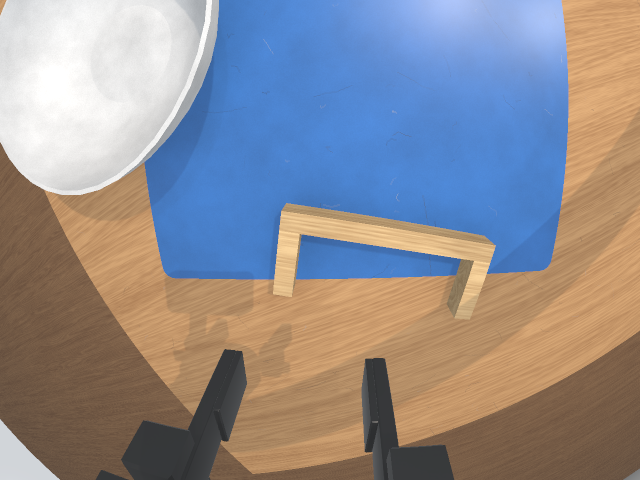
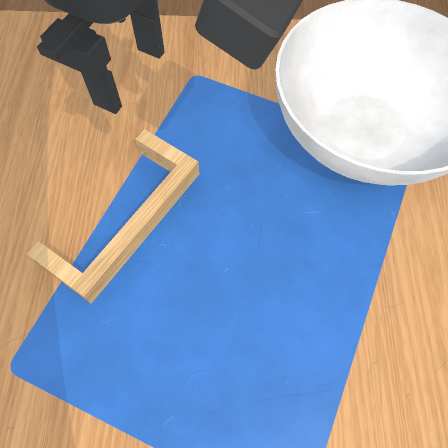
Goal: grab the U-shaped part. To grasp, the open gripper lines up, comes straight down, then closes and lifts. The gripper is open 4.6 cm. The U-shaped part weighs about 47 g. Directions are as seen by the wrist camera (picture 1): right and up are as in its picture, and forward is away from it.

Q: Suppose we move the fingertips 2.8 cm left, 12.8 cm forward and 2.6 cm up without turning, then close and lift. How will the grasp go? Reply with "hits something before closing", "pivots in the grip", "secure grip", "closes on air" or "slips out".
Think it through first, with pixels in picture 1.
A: Open fingertips: (245, 271) and (305, 273)
Their height above the table: 0.8 cm
Way in: clear.
The fingers overlap it by 1.4 cm from their tips.
Width at the pads: 1.6 cm
Once gripped, the pads press on it head-on.
Weight: about 47 g
Center of mass: (387, 249), 7.8 cm horizontally from the middle of where it's gripped
The pads can hold that.
Answer: secure grip
